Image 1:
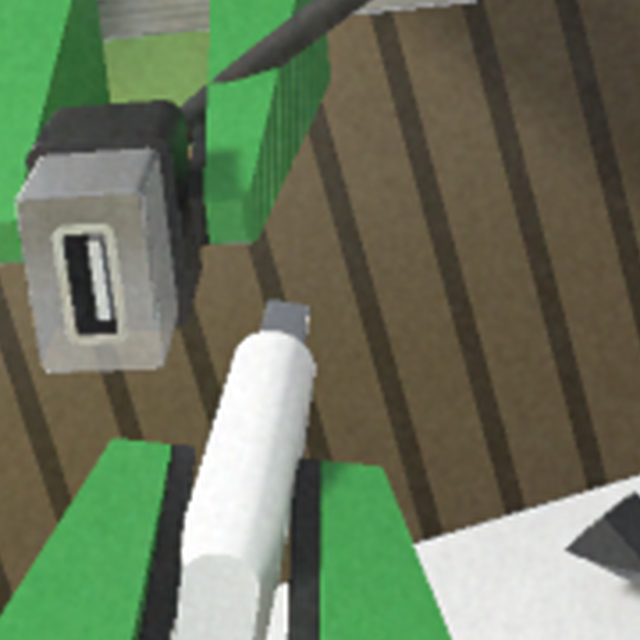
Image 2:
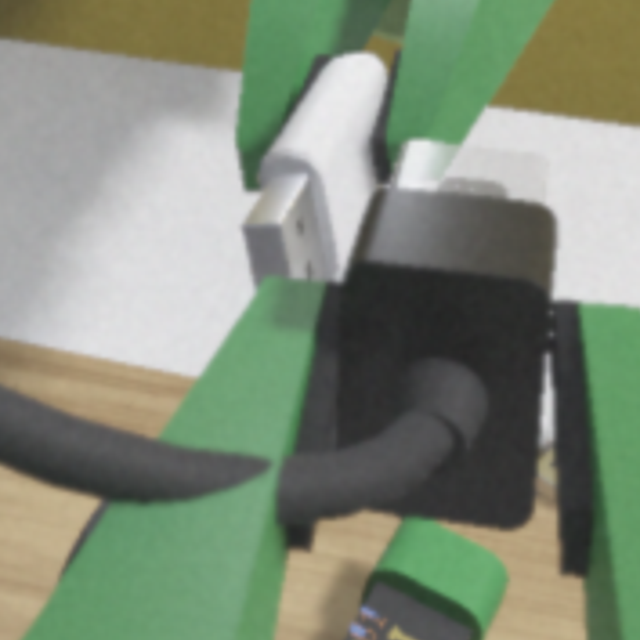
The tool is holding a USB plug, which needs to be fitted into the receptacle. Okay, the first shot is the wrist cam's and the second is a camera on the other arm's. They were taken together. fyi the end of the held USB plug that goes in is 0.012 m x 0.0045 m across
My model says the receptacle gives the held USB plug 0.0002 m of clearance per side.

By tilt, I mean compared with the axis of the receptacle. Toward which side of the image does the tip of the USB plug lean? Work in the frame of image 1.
Right
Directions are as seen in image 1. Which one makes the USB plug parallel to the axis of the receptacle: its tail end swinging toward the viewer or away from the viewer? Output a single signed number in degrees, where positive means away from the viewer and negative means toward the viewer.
-2
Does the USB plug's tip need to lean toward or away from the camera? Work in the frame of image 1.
It needs to lean away from the camera.
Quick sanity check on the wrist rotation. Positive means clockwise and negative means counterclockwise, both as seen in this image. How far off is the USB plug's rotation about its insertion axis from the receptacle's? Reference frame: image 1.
12°
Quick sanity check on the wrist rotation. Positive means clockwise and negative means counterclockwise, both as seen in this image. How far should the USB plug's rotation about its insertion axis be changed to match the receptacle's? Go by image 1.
-12°
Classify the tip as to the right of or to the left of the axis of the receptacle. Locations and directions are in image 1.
right
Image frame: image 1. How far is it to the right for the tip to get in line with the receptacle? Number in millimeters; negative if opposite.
-22.1
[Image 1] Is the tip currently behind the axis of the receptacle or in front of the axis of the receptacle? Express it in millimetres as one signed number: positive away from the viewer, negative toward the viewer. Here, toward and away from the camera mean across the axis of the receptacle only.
0.6
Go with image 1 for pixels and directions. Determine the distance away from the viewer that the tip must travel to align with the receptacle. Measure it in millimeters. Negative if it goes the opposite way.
-0.6
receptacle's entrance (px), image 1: [90, 284]
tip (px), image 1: [282, 351]
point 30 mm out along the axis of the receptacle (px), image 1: [34, 422]
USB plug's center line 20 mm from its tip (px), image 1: [258, 449]
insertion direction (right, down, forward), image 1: [0.16, -0.36, 0.92]
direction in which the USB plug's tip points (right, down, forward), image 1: [0.22, -0.37, 0.90]
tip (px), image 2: [270, 276]
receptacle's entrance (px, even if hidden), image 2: [469, 244]
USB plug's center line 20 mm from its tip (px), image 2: [317, 191]
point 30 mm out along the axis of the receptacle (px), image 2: [493, 119]
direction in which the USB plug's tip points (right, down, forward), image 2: [-0.24, 0.33, -0.91]
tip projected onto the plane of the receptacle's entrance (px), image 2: [264, 289]
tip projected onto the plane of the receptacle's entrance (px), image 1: [284, 340]
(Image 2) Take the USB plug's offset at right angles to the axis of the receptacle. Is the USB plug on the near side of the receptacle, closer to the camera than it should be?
No
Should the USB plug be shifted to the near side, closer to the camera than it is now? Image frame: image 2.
Yes
